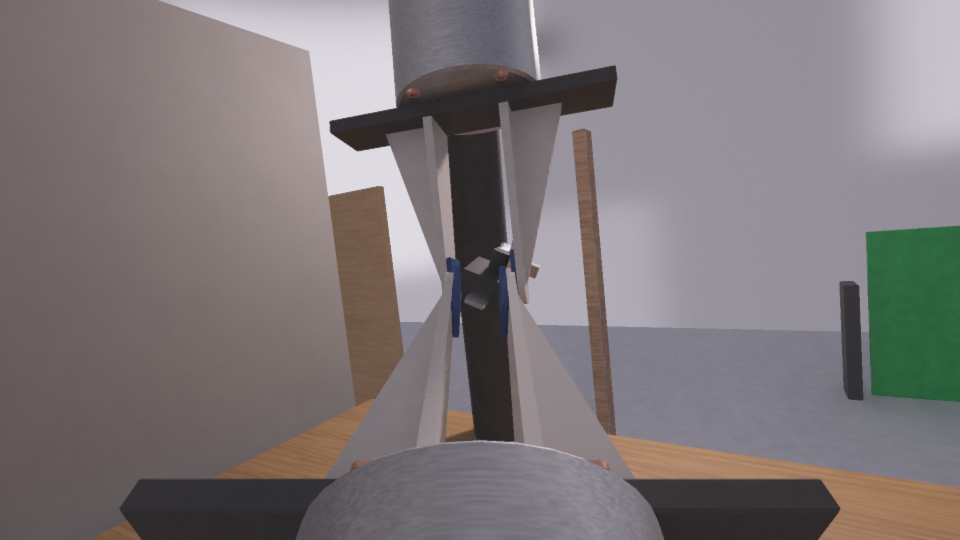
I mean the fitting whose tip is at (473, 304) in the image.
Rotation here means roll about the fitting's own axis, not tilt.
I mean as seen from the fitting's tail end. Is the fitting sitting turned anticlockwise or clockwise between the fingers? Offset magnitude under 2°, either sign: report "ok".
Anticlockwise

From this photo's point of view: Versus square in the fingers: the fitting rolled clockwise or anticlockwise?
Clockwise

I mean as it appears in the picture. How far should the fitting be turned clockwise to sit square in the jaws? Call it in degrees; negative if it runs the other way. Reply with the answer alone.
-27

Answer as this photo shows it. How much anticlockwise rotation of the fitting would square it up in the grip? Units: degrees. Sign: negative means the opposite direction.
27
